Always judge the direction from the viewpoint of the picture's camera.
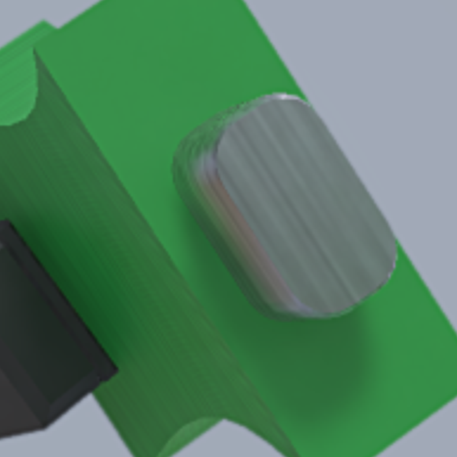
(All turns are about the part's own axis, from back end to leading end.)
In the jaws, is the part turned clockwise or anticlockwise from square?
clockwise

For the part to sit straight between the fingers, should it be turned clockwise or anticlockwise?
anticlockwise
